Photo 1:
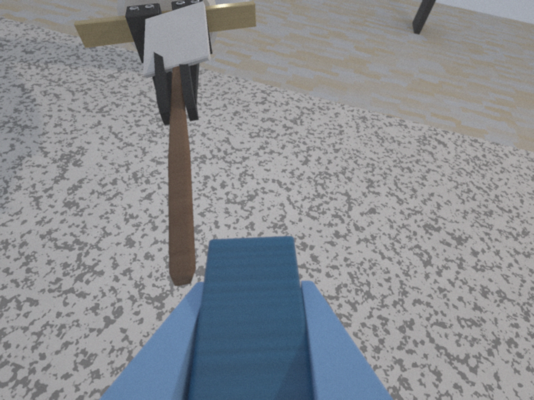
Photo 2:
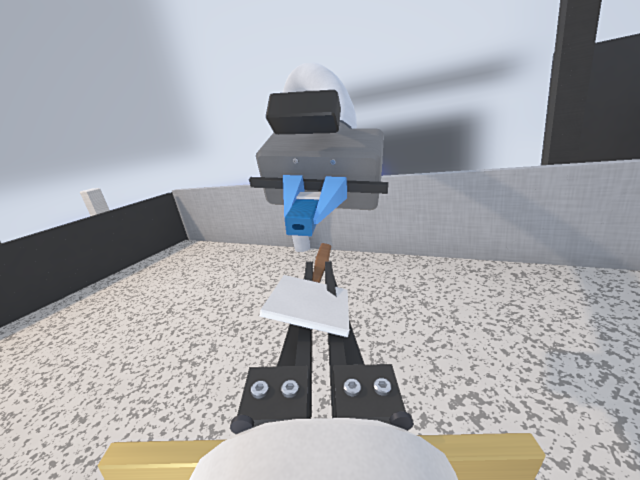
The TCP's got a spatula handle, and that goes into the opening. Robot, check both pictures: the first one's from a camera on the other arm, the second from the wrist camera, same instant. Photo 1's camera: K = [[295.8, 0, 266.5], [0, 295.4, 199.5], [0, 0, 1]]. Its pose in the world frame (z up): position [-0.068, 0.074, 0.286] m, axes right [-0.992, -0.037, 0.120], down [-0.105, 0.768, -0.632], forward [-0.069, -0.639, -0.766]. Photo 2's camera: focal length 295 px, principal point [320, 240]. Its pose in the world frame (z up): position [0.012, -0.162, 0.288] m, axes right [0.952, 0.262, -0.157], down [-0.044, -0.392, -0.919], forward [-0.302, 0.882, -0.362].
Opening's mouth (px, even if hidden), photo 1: [253, 255]
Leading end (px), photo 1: [182, 284]
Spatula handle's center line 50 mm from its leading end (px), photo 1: [179, 147]
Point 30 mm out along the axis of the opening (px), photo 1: [252, 181]
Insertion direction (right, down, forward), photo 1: [0.04, 0.68, -0.73]
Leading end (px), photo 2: [326, 244]
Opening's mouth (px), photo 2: [298, 227]
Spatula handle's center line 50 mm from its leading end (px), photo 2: [321, 261]
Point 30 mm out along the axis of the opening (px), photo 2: [287, 247]
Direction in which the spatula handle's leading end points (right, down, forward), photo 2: [0.08, -0.18, 0.98]
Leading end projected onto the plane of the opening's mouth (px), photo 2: [326, 244]
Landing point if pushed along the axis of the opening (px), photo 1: [182, 287]
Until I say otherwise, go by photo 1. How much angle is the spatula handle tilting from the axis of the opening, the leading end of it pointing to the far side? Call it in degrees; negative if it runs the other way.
18.8
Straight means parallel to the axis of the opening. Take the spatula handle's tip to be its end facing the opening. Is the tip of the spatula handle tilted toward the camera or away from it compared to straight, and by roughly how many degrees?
Away from the camera, 18.8°
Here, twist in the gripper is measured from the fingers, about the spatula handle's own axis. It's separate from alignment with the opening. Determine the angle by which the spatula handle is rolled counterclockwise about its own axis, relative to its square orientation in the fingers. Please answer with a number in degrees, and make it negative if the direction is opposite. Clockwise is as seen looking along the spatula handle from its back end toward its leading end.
-13.1
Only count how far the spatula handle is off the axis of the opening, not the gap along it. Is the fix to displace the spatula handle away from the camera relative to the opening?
No
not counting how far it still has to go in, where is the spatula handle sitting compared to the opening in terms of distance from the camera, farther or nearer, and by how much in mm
farther, 17.8 mm
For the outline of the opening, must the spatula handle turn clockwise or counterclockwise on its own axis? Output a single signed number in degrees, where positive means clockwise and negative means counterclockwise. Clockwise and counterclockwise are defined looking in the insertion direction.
-12.2
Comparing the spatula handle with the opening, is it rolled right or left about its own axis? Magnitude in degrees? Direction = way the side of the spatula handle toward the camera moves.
Left, 12.2°
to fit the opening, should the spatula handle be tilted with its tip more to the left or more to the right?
left
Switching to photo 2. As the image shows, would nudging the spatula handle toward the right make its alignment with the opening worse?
Yes
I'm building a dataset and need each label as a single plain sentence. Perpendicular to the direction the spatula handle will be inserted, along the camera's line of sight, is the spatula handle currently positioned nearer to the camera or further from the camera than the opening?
It is positioned further from the camera.
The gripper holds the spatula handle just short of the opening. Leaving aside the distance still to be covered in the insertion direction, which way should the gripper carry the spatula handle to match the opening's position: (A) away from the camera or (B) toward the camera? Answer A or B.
B
